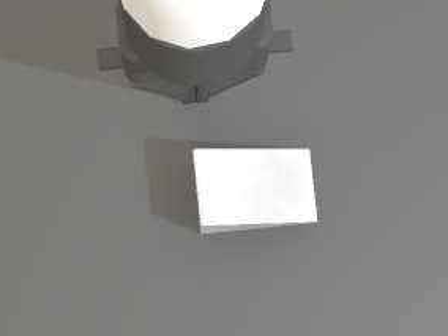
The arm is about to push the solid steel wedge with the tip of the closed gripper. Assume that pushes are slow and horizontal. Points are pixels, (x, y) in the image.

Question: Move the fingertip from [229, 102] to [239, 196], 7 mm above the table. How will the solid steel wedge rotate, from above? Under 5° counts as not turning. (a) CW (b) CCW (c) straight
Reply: c
